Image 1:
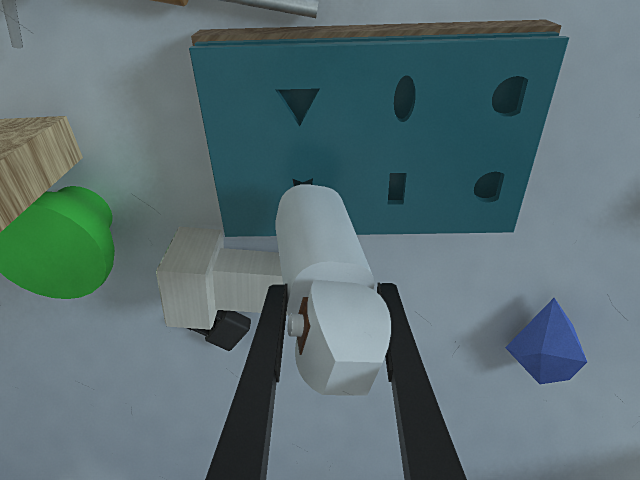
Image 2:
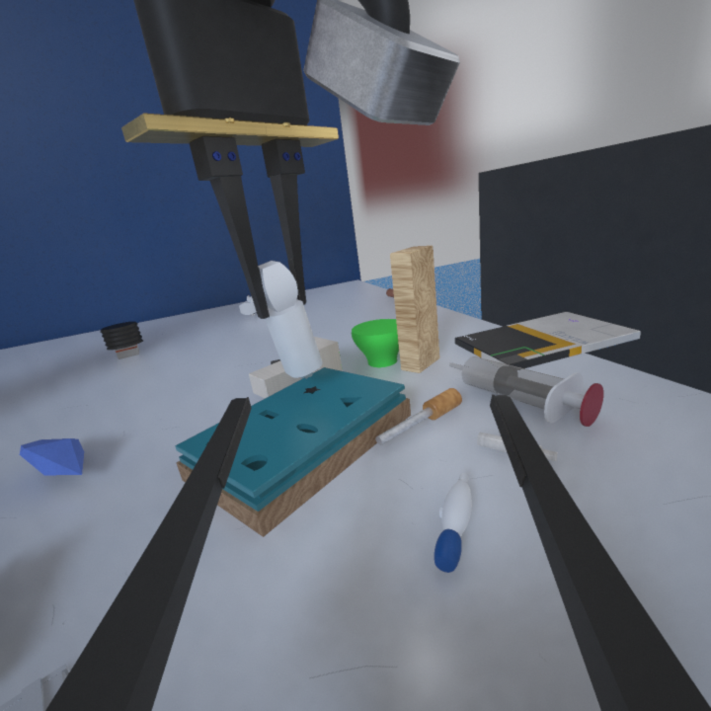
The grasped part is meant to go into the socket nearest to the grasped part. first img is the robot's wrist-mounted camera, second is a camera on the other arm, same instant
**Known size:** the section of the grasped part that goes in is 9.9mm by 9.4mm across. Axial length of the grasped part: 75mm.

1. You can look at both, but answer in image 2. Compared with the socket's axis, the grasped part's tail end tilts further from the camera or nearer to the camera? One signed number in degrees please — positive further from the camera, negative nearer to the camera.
-6

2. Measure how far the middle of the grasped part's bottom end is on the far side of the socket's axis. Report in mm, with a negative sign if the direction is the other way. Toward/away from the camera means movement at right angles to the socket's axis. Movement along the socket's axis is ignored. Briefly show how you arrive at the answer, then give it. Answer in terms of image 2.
Image 2: leading end at (307, 376), socket at (311, 390)
Image 1: leading end at (306, 205), socket at (303, 190)
Let g be the gap along the axis, d the offset away from image 2's camera, and s the offset to the right in image 2
s ≈ -1.2 mm
In image 2 it looks 9.4 mm out along the axis: 0.91 g + 0.41 d = 9.4
In image 1 it looks 5.0 mm out along the axis: 0.49 g + 0.75 d - 0.46 s = 5.0
Solving: g = 10.9 mm, d = -1.2 mm
Final answer: -1.2

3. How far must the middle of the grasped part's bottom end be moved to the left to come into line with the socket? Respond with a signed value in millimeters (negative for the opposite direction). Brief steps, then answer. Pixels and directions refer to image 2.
Leading end at (307, 376), socket at (311, 390)
Gap along the axis ≈ 10.7 mm
Pushed straight in, it lands at (309, 391)
Its miss has a component of 1.8 px to the left
Scale that way ≈ 1.54 px/mm
Offset = 1.8 / 1.54 = 1.2 mm
Final answer: -1.2

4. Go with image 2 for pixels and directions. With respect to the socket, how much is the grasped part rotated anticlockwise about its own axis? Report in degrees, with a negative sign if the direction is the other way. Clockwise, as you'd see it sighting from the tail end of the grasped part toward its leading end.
-15

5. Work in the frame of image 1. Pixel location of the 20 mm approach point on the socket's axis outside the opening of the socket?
(300, 219)

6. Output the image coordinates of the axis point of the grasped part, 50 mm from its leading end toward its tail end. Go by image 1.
(331, 300)

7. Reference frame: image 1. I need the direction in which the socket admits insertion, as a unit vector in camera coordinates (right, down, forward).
[0.01, -0.58, 0.81]

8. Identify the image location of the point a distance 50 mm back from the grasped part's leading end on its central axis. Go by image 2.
(281, 305)

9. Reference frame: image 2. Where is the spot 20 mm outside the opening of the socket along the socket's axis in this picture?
(306, 362)

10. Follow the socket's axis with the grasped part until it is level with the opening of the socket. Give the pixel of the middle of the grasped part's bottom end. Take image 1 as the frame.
(307, 190)

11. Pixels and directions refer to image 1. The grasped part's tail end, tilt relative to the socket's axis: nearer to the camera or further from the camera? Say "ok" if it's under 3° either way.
ok

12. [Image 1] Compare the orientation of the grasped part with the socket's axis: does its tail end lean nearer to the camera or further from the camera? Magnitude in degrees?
Nearer, 1°

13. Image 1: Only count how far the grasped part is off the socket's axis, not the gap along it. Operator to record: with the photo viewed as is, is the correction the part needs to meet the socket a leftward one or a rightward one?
Leftward

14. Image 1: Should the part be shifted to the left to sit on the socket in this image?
Yes
